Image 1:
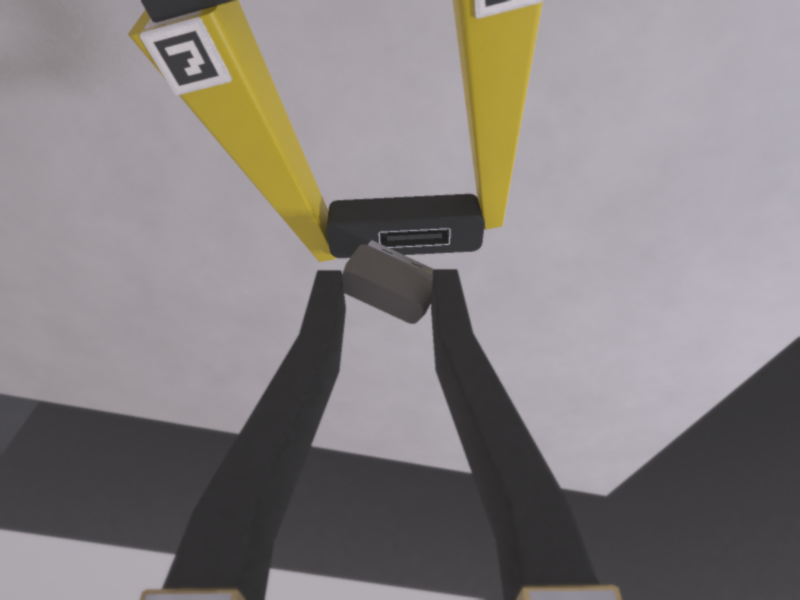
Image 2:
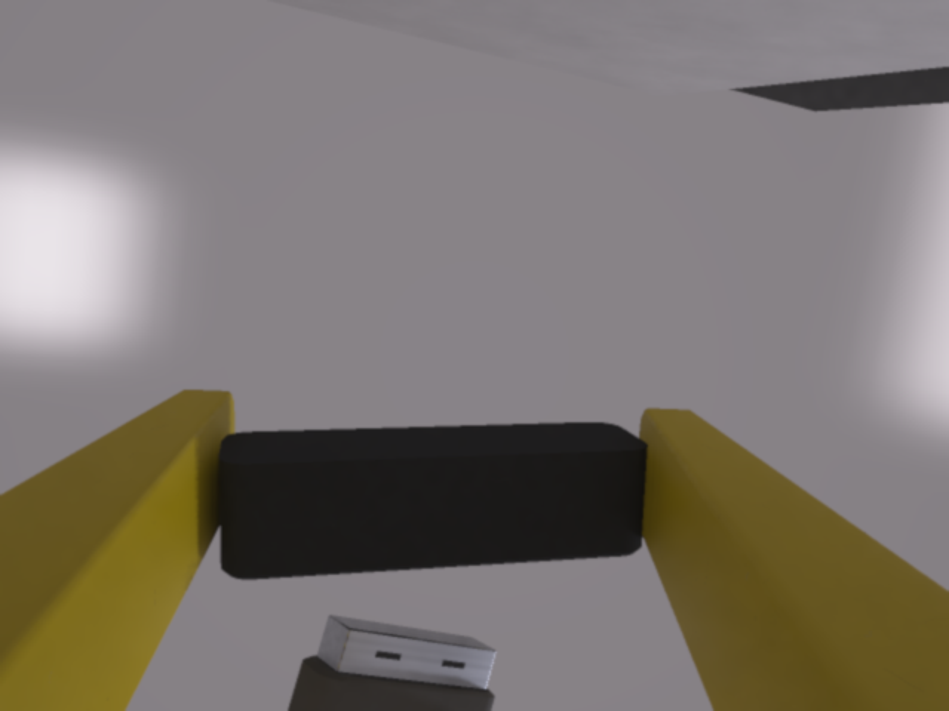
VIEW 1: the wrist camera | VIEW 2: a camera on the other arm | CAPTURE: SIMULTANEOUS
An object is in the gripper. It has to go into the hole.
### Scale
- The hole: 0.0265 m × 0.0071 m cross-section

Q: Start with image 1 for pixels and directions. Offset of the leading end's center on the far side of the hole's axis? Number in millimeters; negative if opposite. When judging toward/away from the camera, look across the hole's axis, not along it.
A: 0.2
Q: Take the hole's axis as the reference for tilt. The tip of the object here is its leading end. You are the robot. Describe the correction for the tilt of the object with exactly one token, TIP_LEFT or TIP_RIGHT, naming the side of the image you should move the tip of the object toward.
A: TIP_LEFT
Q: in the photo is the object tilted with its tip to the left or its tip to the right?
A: right
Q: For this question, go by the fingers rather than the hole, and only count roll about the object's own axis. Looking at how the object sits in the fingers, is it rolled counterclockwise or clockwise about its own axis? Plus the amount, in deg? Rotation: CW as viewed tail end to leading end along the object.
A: clockwise, 20 deg
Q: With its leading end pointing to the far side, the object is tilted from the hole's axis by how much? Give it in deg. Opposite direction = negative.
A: 14
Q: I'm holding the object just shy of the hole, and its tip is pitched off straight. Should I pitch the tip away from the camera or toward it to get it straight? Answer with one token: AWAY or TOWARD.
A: TOWARD
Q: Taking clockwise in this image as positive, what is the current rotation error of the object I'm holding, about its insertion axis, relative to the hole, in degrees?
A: +20°
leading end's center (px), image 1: [401, 262]
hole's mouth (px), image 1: [414, 238]
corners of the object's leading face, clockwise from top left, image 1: [371, 239], [437, 270], [430, 284], [365, 254]
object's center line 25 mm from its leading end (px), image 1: [381, 297]
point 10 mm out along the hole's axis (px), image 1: [416, 254]
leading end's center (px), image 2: [415, 632]
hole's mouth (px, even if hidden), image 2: [456, 546]
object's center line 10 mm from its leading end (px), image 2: [396, 700]
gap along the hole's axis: 13.3 mm
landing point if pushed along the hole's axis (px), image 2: [416, 547]
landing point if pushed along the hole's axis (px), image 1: [399, 240]
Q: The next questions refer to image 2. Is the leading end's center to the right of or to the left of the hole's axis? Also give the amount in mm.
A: left, 5.8 mm
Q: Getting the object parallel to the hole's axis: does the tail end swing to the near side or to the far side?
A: far side
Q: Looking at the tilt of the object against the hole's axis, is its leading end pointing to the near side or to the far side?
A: far side
